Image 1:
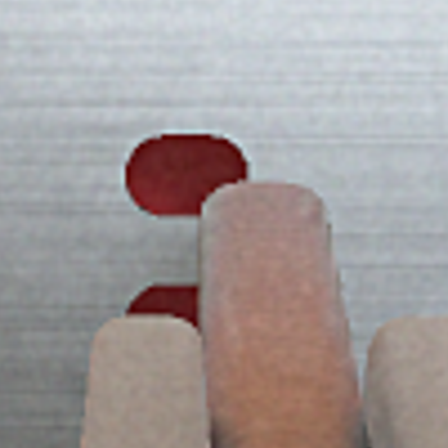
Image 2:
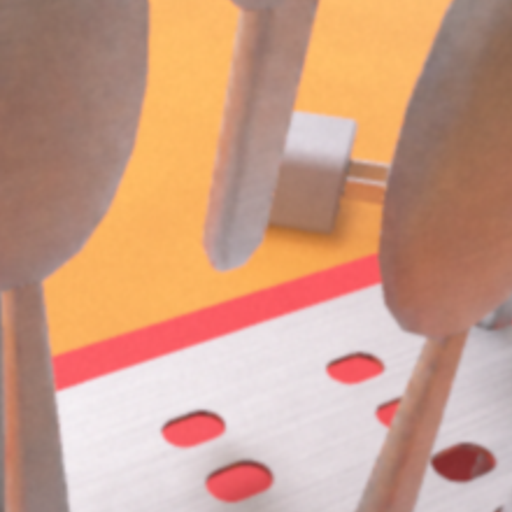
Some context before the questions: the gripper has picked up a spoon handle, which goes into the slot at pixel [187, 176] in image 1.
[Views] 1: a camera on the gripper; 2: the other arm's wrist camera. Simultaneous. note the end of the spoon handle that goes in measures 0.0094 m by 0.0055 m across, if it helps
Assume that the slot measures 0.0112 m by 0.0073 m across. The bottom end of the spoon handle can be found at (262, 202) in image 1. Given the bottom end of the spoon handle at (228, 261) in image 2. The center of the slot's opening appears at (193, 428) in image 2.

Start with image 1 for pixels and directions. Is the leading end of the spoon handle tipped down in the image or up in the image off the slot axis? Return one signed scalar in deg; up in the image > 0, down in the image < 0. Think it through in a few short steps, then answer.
Leading end at (262, 202)
30 mm back along its center line: (278, 365)
If it were straight, that would be at (296, 298)
The difference has a component of 68.8 px down in the image
At about 17.01 px/mm, that's 68.8 / 17.01 = 4.0 mm
Its back end leans asin(4.0 / 30) = 8° that way, so its leading end points up in the image
Answer: 8

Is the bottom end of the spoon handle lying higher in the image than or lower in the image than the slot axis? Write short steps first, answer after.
Leading end at (262, 202), slot at (187, 176)
Gap along the axis ≈ 28.2 mm
Pushed straight in, it lands at (242, 142)
Its miss has a component of 33.4 px up in the image
Scale that way ≈ 11.29 px/mm
Offset = 33.4 / 11.29 = 3.0 mm
Answer: Higher

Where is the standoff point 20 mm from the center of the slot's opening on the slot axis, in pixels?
(194, 220)

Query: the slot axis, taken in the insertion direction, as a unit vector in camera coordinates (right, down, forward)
[0.00, 0.05, 1.00]

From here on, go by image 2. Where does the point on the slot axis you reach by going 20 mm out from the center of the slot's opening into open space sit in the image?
(205, 328)

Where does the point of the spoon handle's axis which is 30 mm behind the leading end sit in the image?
(268, 60)

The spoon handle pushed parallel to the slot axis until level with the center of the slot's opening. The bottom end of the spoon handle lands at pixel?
(209, 408)
